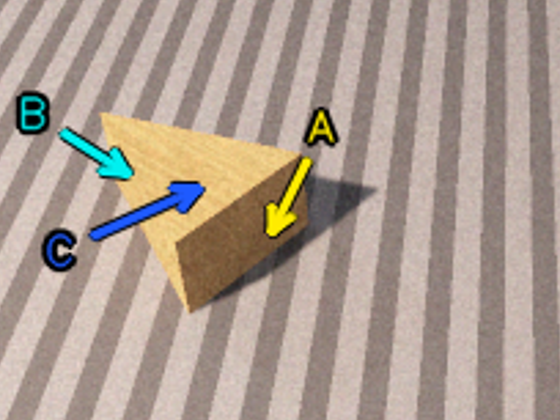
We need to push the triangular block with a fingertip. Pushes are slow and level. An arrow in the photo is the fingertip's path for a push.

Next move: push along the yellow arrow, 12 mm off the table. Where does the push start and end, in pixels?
From (306, 161) to (272, 231)

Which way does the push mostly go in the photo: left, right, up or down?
down

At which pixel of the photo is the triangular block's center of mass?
(197, 202)

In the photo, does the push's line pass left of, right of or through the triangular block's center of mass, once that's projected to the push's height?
Right of it

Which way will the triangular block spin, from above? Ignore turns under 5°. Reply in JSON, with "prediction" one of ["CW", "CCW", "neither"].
{"prediction": "CW"}
